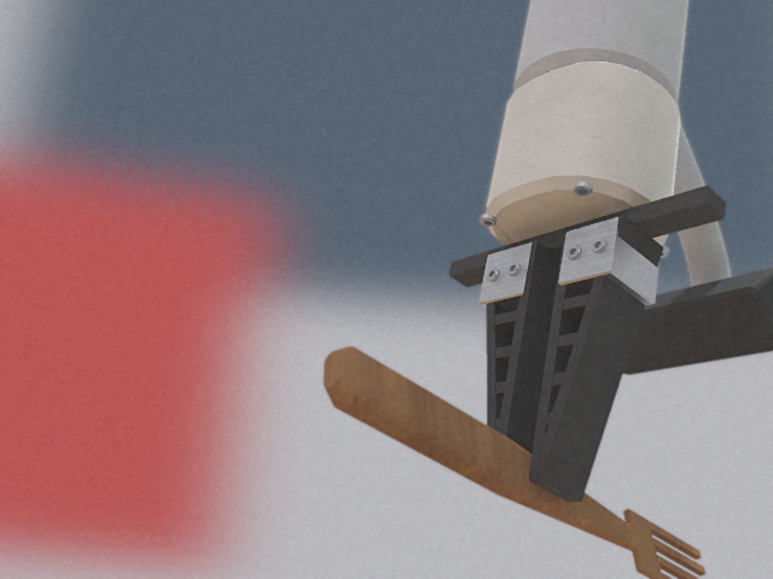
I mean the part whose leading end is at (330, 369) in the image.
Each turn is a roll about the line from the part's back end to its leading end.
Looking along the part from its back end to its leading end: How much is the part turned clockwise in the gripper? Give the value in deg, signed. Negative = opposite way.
22
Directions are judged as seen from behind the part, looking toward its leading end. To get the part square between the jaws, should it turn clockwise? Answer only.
No
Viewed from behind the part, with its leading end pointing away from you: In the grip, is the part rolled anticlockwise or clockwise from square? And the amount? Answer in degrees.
Clockwise, 22°
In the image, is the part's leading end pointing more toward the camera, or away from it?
Toward
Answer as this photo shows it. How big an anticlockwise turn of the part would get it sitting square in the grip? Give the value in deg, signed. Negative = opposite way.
-22
